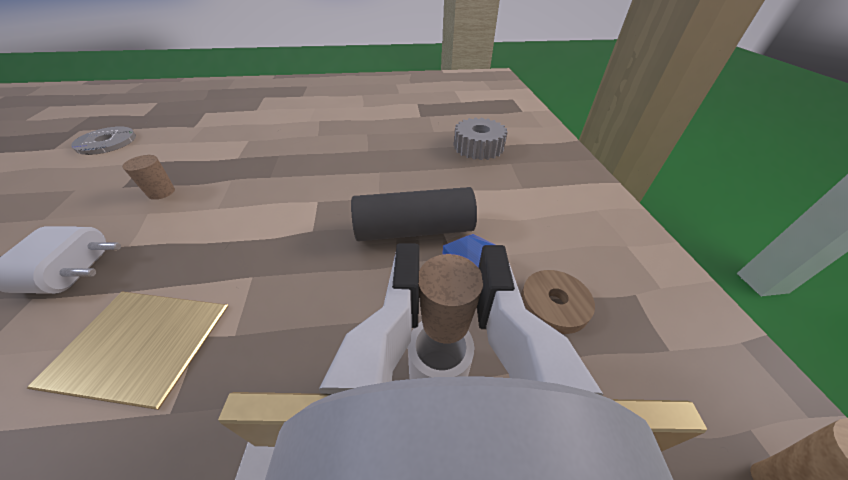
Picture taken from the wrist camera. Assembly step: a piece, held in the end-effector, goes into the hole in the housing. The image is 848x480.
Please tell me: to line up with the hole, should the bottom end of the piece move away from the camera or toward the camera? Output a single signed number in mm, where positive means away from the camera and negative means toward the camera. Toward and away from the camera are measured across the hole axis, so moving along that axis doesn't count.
-3.6
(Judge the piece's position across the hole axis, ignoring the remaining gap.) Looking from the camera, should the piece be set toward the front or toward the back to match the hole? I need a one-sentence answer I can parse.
It should be set toward the front.
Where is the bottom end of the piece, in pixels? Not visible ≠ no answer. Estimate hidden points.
[445, 321]
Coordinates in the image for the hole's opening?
[440, 345]
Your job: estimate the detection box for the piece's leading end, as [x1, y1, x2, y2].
[422, 301, 469, 343]
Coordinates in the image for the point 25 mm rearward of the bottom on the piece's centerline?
[450, 278]
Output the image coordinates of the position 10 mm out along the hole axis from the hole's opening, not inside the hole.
[442, 331]
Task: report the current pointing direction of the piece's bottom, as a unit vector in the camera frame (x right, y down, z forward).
[-0.01, 0.71, 0.71]
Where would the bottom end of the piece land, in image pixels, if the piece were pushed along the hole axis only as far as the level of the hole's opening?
[444, 336]
